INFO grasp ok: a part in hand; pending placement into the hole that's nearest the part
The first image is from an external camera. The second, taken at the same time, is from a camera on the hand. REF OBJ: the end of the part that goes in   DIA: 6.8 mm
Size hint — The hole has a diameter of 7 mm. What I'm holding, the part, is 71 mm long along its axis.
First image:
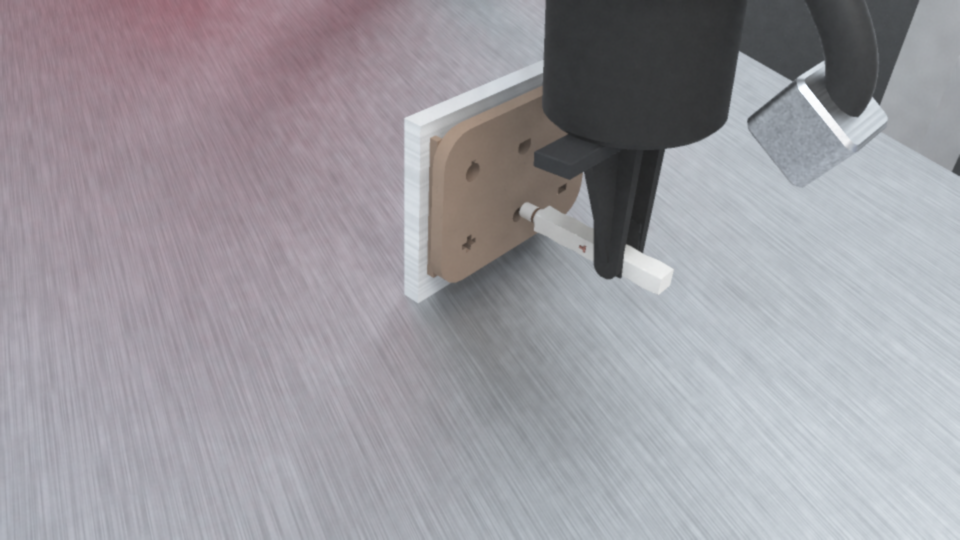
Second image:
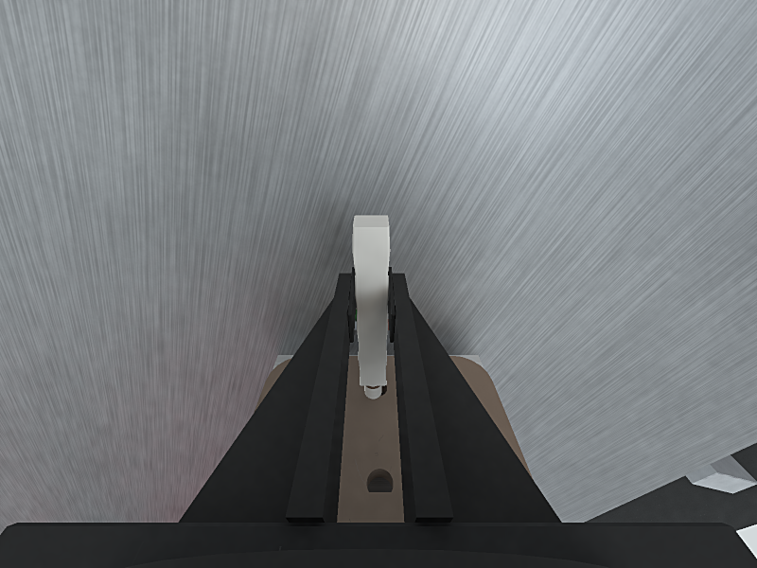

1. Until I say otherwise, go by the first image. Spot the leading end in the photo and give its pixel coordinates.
(524, 209)
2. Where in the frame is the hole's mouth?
(518, 214)
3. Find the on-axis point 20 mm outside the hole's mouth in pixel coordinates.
(554, 234)
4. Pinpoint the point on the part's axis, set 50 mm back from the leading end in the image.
(621, 259)
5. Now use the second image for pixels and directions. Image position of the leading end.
(373, 391)
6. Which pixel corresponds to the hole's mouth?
(378, 388)
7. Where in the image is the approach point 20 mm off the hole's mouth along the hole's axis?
(379, 353)
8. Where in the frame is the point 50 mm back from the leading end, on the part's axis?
(371, 286)
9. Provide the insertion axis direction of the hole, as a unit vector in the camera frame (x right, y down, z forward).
[0.00, 0.84, 0.55]
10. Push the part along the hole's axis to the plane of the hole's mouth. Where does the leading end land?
(373, 393)
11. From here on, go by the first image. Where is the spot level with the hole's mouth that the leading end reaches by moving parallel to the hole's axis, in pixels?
(521, 207)
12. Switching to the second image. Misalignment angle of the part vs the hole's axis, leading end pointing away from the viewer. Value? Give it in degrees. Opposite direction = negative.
0
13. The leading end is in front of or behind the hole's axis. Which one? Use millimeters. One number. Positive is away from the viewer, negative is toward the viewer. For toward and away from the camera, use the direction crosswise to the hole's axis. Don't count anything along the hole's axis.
-2.6
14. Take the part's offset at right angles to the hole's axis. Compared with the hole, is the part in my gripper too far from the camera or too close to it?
It's too close to the camera.
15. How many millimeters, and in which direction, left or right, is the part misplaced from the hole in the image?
2.1 mm, left
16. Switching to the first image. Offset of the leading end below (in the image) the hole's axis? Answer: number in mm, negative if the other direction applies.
-3.3
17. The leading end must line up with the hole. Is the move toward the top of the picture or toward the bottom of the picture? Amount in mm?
down, 3.3 mm
